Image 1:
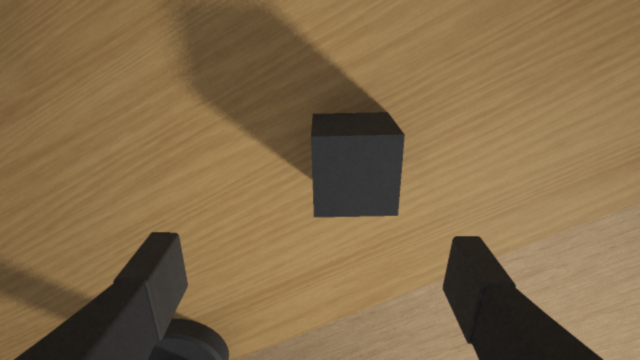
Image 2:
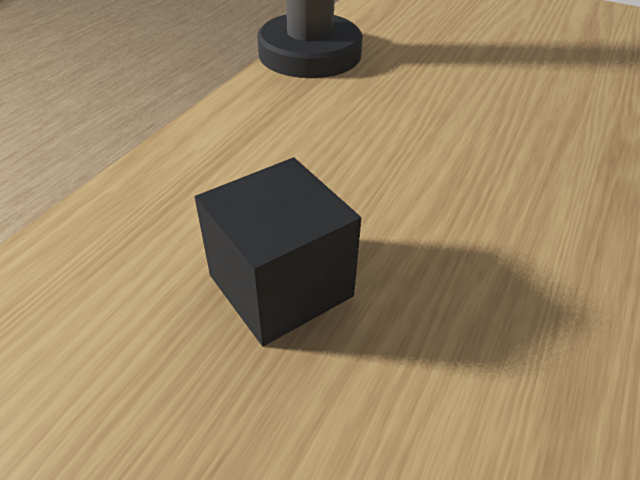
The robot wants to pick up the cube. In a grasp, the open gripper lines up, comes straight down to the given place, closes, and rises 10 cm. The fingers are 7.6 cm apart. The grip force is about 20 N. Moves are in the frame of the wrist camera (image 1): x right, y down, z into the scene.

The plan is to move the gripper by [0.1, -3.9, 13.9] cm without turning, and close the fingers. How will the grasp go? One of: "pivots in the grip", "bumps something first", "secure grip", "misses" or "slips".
bumps something first

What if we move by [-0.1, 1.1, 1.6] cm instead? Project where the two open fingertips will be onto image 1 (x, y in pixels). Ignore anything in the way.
[199, 283] and [425, 285]

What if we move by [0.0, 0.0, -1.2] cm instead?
[166, 269] and [463, 272]
